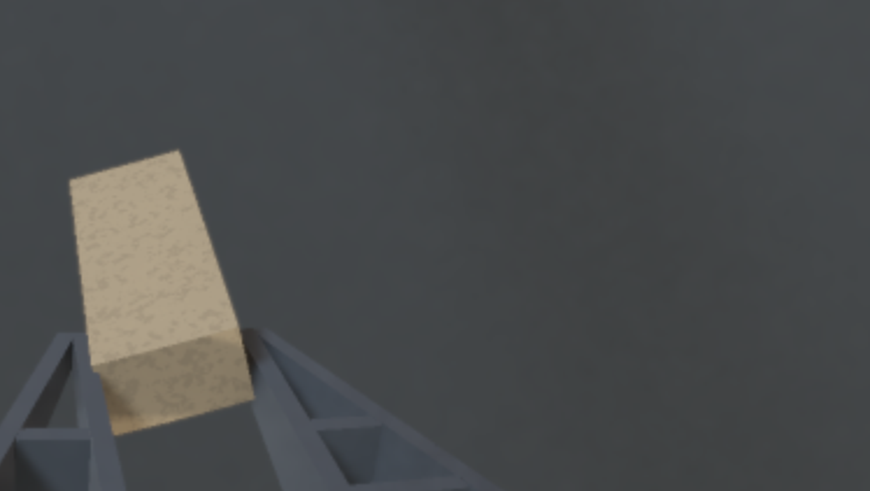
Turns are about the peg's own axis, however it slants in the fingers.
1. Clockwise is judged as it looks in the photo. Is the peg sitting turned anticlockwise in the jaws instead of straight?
Yes
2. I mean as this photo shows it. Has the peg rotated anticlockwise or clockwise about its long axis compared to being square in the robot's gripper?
Anticlockwise
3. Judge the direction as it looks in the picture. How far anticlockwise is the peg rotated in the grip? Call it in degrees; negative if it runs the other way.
17
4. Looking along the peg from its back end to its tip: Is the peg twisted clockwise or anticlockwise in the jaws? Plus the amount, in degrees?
17° anticlockwise
